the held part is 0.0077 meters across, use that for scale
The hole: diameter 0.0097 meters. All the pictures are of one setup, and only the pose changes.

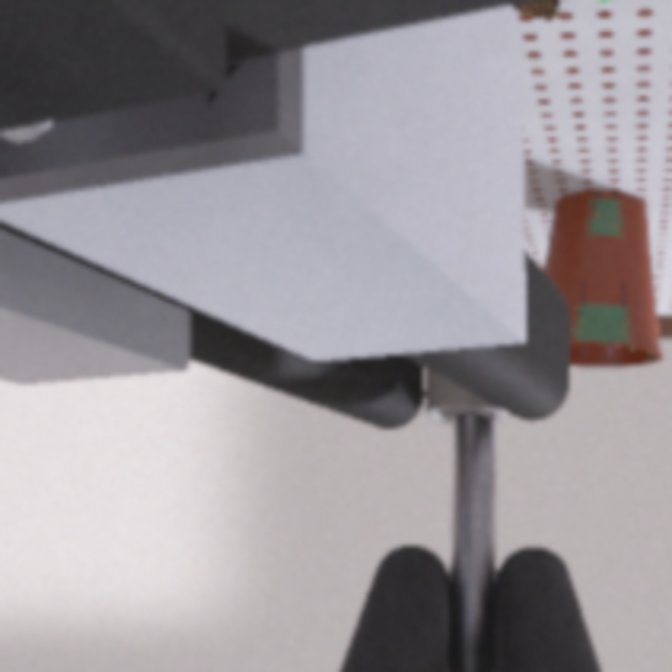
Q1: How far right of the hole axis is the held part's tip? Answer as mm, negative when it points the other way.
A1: +1.6

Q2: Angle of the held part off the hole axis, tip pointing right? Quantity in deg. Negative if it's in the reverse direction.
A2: 0

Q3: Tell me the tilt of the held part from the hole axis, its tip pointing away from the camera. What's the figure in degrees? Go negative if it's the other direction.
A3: 0
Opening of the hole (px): (465, 416)
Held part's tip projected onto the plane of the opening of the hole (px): (474, 413)
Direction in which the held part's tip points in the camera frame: [0.01, -0.99, 0.17]

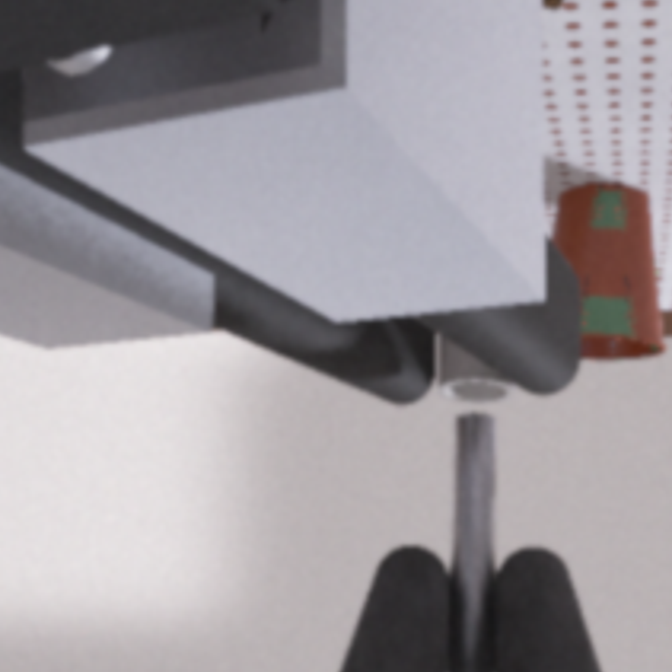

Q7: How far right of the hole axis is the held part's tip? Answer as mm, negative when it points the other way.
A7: -0.3

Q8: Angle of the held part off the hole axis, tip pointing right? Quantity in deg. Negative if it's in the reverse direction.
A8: 0

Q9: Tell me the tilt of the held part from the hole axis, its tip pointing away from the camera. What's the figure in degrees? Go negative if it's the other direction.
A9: 0
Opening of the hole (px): (476, 392)
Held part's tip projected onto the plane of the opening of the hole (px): (475, 386)
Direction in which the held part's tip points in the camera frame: [0.01, -0.99, 0.17]

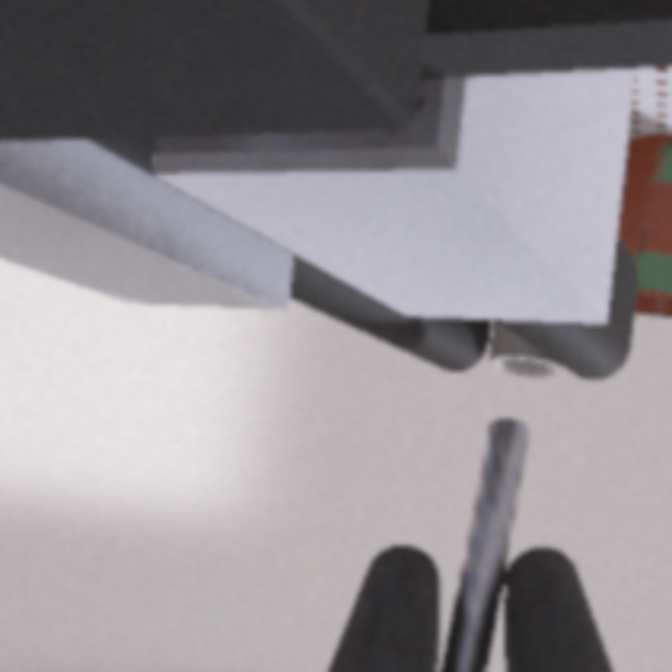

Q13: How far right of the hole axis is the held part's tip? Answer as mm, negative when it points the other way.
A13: -1.5

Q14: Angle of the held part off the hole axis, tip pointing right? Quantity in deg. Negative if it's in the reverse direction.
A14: +3

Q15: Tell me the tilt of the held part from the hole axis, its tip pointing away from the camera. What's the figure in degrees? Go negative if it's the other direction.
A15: +11
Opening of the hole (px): (525, 368)
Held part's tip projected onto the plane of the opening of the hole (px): (518, 360)
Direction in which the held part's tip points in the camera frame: [0.18, -0.94, 0.29]
